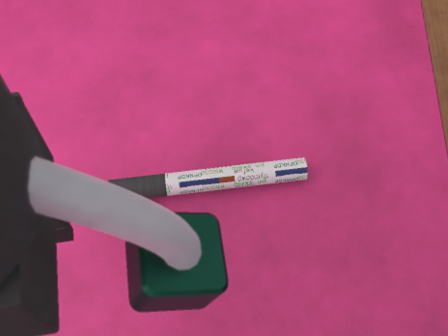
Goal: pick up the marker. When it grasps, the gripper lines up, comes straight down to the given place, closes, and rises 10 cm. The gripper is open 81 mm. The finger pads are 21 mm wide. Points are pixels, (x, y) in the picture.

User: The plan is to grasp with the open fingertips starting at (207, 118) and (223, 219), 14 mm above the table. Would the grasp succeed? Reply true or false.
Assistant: false
